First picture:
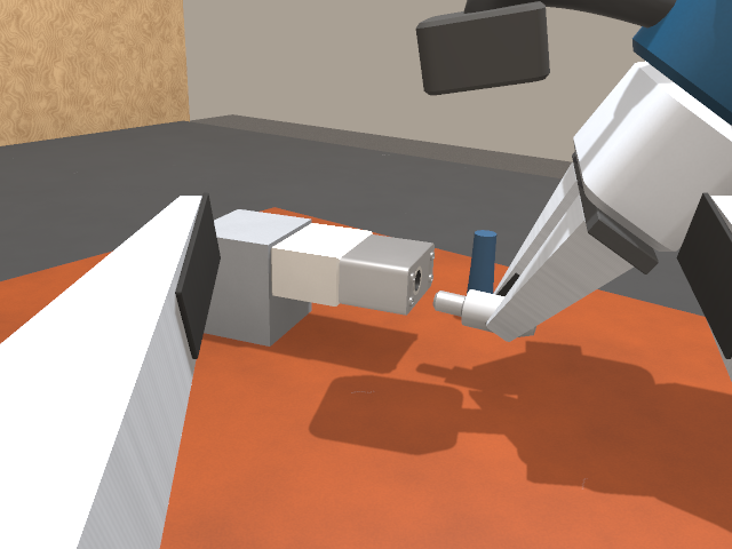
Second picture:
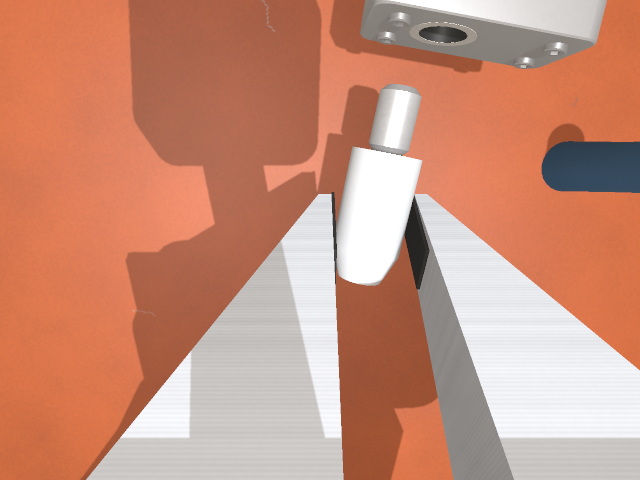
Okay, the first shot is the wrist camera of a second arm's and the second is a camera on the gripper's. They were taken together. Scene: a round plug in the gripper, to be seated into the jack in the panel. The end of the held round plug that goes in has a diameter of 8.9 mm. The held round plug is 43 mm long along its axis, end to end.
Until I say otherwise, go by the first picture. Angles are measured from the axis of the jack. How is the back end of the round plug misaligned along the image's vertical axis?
Tilted down
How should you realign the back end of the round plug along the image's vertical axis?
Tilt it up
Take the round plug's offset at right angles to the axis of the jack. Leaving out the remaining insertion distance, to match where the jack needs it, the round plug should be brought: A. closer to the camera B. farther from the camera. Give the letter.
B
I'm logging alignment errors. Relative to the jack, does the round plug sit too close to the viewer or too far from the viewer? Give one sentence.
It sits too close to the viewer.
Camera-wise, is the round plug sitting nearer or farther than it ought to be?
nearer
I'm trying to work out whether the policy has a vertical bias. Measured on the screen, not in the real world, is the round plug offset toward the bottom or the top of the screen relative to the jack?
Bottom
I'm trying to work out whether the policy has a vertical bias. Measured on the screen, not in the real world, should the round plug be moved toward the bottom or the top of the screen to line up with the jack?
Top
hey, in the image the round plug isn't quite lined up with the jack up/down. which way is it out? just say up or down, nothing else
down
